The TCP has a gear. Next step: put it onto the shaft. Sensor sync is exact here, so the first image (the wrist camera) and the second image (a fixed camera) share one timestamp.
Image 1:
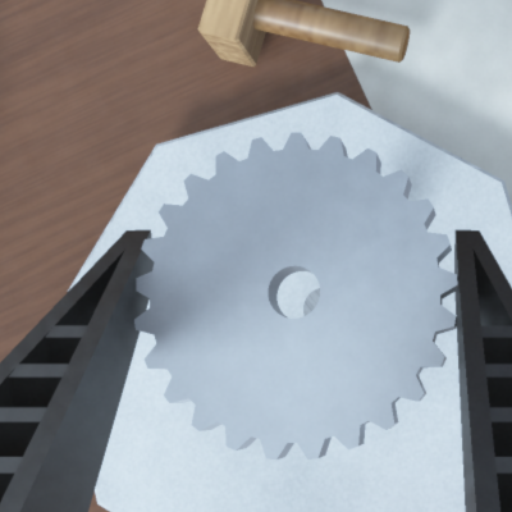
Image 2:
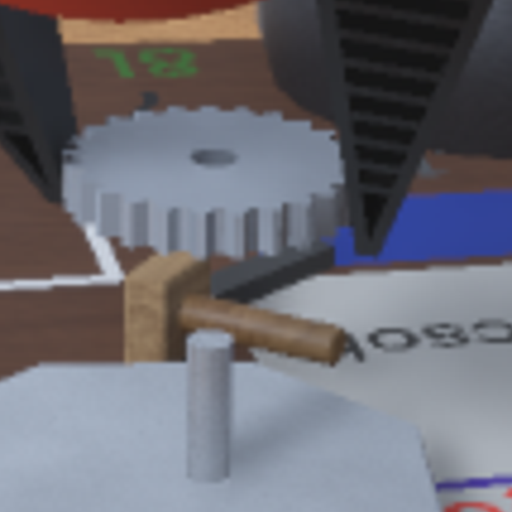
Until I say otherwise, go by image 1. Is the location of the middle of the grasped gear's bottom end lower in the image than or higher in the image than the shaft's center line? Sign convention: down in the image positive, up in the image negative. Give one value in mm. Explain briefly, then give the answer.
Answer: Leading end at [302, 296], shaft at [324, 308]
Gap along the axis ≈ 23.8 mm
Pushed straight on, it lands at [324, 308]
Its miss has a component of 0.2 px up in the image
Scale that way ≈ 6.04 px/mm
Offset = 0.2 / 6.04 = 0.0 mm
So: 0.0
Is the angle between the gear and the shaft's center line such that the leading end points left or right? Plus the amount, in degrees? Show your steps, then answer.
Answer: Leading end at [302, 296]
10 mm back along its center line: [290, 290]
If it were straight, that would be at [290, 290]
The difference has a component of 0.0 px left
At about 7.21 px/mm, that's 0.0 / 7.21 = 0.0 mm
Its rear end leans asin(0.0 / 10) = 0° that way
So: 0°
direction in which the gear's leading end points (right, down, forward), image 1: [0.06, 0.19, 0.98]
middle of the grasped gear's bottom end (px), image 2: [213, 200]
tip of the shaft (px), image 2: [210, 339]
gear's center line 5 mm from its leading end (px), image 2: [213, 170]
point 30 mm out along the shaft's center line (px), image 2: [213, 163]
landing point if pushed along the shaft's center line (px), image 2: [210, 339]
